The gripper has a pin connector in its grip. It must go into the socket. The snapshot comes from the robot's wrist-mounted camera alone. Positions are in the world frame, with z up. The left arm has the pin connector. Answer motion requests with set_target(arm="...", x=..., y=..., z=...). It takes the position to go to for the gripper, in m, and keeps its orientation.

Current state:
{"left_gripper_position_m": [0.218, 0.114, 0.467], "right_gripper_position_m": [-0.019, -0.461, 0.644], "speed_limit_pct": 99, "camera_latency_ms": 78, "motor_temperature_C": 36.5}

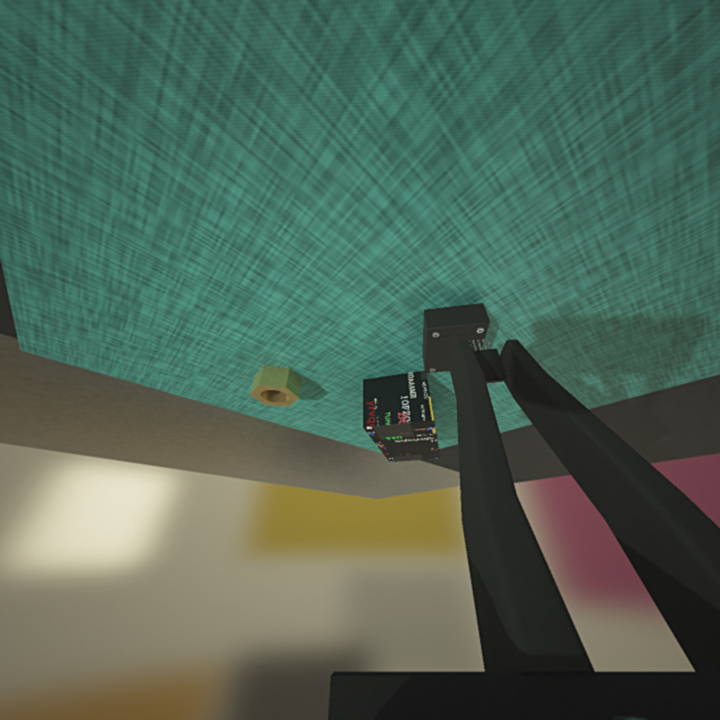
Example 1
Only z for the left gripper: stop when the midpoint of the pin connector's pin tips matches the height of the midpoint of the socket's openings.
set_target(arm="left", x=0.218, y=0.114, z=0.436)
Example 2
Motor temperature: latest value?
36.5 C
